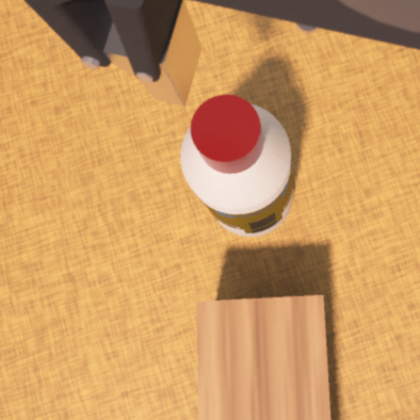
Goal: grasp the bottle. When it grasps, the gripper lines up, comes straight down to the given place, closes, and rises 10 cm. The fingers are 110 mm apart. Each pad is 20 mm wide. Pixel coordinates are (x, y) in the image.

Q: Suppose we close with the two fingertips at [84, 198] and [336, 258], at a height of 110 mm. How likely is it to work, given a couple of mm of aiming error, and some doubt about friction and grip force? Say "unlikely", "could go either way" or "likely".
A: unlikely
